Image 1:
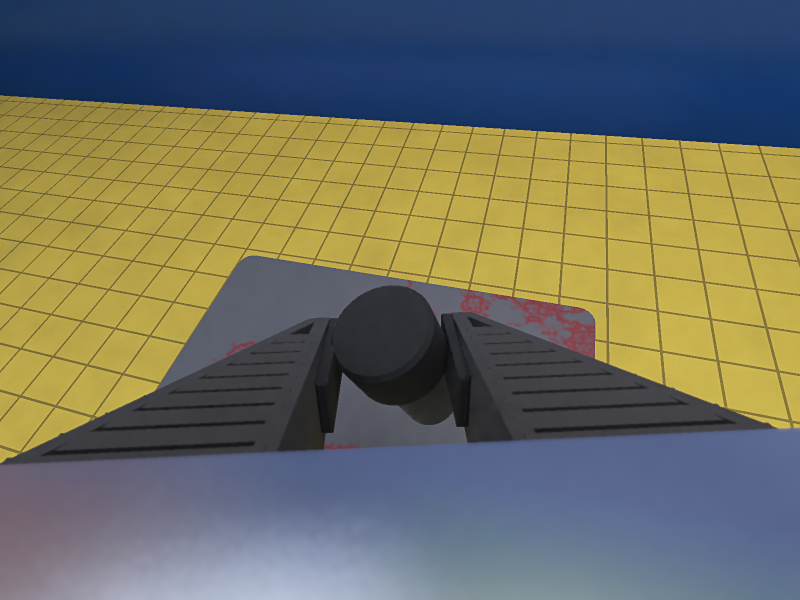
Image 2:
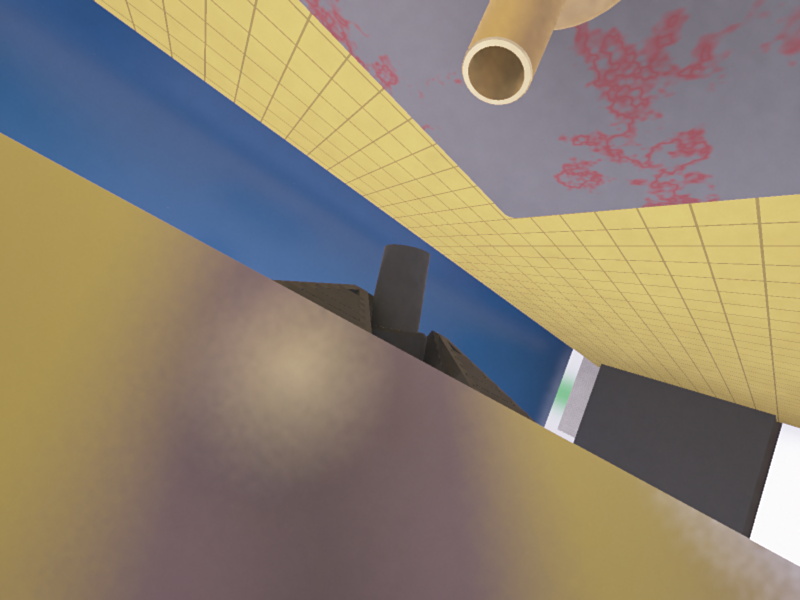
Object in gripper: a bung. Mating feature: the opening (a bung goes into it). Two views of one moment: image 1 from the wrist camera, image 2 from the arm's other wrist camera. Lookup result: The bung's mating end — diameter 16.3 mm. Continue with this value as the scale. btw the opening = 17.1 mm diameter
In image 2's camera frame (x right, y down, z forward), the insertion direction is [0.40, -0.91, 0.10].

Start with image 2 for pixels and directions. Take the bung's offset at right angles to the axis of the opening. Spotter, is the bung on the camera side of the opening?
No
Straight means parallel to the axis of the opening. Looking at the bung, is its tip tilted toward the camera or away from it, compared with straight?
toward
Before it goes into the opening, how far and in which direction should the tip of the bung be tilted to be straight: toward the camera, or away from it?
2° away from the camera
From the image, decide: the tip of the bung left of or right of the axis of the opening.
left
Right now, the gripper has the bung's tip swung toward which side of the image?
Left
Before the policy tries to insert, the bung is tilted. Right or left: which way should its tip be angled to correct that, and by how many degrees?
Right, 13 degrees
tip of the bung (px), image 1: [430, 398]
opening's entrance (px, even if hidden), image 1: [442, 499]
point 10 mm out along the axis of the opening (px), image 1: [442, 492]
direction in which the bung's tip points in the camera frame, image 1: [0.32, 0.54, 0.78]
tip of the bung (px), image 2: [407, 251]
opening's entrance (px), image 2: [495, 75]
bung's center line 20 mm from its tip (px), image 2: [396, 311]
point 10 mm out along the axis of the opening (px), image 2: [482, 103]
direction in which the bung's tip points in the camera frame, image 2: [0.19, -0.98, 0.06]
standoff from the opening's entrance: 55.6 mm
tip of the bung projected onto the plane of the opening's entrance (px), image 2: [471, 108]
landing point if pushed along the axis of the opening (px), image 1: [435, 456]
